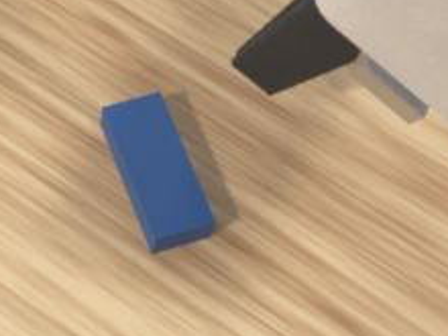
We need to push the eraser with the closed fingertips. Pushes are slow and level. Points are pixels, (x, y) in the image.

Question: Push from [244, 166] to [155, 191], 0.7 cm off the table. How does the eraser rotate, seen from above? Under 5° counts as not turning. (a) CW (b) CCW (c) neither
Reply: a
